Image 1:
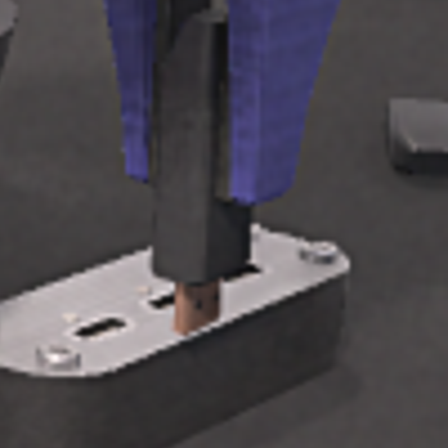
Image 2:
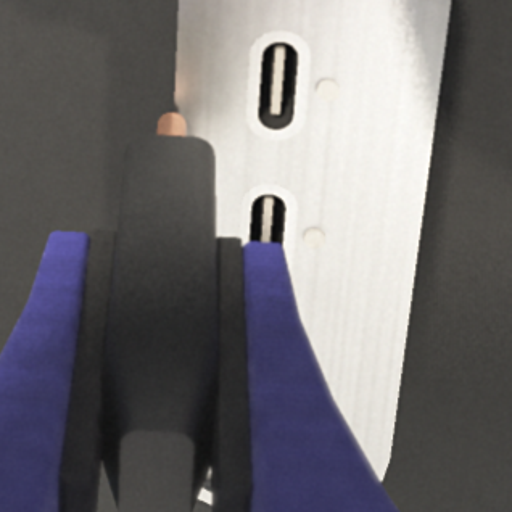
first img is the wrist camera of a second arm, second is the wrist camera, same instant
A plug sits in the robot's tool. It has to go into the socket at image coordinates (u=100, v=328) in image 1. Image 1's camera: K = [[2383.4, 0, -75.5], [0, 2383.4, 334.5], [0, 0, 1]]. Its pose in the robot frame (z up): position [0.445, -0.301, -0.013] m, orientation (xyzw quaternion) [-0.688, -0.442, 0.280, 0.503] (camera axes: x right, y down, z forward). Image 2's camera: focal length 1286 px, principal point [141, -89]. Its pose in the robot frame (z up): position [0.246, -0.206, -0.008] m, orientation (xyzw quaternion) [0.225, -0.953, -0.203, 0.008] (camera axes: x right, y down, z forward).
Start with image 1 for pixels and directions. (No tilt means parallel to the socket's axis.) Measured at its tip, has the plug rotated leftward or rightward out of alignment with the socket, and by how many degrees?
Rightward, 2°
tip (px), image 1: [196, 326]
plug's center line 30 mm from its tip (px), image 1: [212, 81]
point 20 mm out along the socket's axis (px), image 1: [115, 168]
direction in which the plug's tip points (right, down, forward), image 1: [-0.02, 0.94, 0.33]
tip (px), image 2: [170, 151]
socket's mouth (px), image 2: [277, 86]
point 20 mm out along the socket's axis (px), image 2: [283, 226]
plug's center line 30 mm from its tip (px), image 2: [159, 391]
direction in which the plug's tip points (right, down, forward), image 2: [0.05, -0.37, 0.93]
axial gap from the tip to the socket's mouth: 1.2 mm
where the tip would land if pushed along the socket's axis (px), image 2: [171, 144]
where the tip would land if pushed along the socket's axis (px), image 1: [195, 335]

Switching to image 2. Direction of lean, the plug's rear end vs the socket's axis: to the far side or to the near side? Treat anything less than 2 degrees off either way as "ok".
ok
